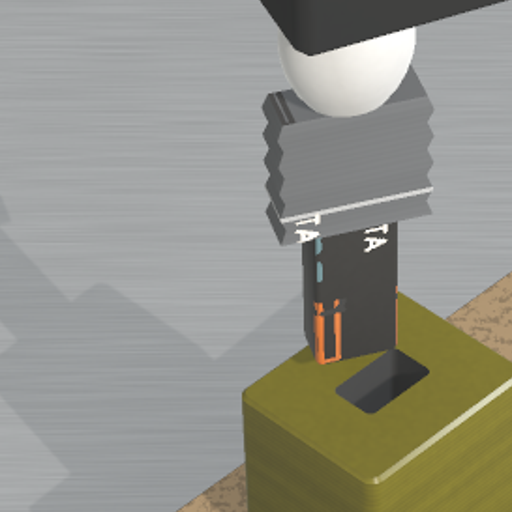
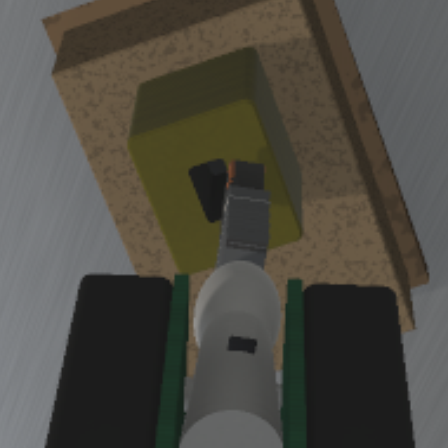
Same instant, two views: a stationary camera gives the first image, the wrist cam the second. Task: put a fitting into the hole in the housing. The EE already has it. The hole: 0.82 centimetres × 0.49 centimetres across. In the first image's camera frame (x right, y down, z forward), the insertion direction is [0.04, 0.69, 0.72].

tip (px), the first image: (350, 341)
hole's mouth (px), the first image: (382, 381)
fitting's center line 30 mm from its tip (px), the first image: (347, 82)
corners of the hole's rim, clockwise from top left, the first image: (331, 390), (393, 346), (432, 371), (370, 416)
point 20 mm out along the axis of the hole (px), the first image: (381, 214)
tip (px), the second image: (243, 188)
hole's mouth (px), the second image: (215, 190)
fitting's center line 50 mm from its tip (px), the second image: (234, 386)
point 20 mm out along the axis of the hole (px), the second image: (210, 259)
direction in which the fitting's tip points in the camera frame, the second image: [0.04, -0.50, 0.87]
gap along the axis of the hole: 2.6 mm
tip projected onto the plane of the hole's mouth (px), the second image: (243, 180)
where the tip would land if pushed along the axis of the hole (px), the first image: (351, 362)

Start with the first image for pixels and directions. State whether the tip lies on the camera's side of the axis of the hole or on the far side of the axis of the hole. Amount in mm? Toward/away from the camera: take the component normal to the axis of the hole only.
far side, 2.6 mm

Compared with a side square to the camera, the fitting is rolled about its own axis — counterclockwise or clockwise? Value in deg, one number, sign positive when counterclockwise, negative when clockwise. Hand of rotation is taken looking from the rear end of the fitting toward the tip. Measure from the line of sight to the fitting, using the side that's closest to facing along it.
+17

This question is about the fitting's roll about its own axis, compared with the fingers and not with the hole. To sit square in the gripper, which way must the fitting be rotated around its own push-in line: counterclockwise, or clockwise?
It must be rotated counterclockwise, by 7 degrees.

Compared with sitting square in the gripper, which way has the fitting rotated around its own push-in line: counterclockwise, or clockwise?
It has rotated clockwise, by 7 degrees.

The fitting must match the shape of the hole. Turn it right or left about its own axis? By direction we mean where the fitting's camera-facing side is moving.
right

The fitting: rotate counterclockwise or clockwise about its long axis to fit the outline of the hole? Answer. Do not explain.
counterclockwise

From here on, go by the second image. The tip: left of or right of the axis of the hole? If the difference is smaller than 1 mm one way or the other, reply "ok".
right

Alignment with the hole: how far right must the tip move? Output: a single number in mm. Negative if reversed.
-3.5
